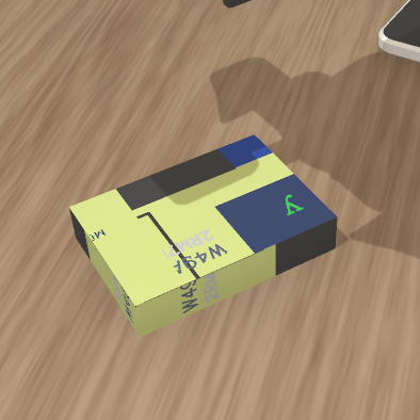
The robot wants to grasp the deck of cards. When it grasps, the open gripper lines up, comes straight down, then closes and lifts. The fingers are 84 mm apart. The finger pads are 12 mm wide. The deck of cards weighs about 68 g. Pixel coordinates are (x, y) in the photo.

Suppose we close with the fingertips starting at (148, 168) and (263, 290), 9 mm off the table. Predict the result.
It's held firmly, and lifts cleanly.
